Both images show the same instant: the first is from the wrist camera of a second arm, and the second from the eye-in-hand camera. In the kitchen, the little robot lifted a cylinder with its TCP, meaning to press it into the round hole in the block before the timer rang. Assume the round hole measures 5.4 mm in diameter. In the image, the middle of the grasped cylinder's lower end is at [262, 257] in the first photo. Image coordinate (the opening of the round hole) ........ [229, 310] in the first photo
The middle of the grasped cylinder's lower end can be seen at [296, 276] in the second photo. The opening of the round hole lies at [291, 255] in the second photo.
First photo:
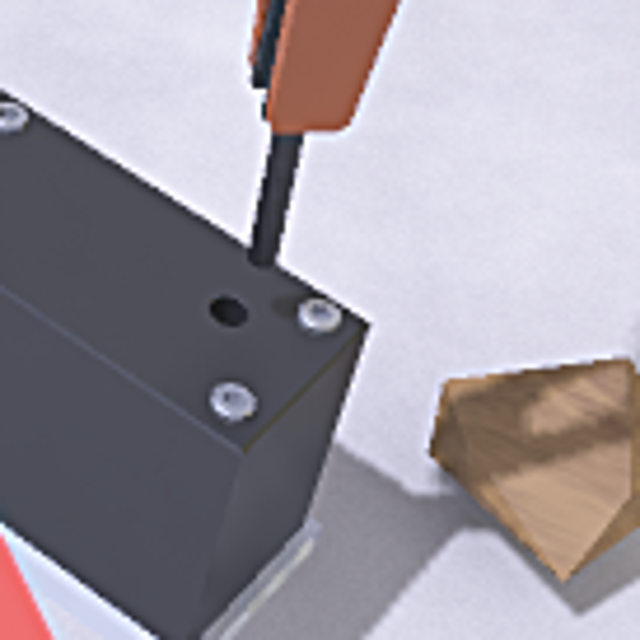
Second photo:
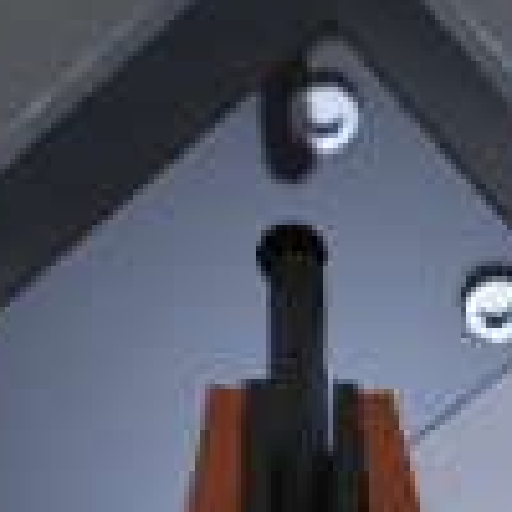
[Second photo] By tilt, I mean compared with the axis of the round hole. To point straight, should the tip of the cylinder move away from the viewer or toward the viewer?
away
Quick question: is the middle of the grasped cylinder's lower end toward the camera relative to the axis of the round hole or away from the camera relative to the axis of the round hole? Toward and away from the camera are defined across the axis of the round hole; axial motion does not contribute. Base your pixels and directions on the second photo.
Toward
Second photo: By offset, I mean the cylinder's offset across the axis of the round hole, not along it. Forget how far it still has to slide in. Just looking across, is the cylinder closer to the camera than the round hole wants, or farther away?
closer
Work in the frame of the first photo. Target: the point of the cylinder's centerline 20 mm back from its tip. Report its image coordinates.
[284, 154]
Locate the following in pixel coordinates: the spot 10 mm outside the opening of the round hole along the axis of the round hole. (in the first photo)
[242, 262]
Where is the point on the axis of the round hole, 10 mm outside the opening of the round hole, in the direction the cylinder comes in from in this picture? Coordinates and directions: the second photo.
[291, 299]
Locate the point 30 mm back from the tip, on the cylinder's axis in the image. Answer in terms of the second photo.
[297, 454]
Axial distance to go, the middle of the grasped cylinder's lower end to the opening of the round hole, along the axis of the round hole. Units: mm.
11.3 mm
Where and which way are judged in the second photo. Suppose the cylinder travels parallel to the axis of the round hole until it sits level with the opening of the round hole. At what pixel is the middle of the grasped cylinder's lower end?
[295, 227]
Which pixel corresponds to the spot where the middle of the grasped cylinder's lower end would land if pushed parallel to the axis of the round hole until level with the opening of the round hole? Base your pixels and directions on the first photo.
[246, 311]
